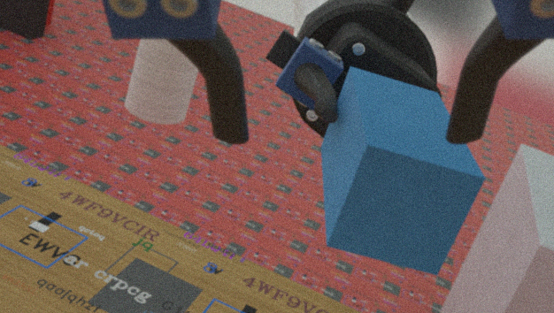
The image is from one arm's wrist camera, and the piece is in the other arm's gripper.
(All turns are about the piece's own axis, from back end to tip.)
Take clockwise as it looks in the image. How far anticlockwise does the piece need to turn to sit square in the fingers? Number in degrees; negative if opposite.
-16

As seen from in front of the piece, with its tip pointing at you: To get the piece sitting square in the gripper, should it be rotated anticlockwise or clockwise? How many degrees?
clockwise, 16°

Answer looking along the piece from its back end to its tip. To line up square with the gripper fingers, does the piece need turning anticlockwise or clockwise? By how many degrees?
anticlockwise, 16°
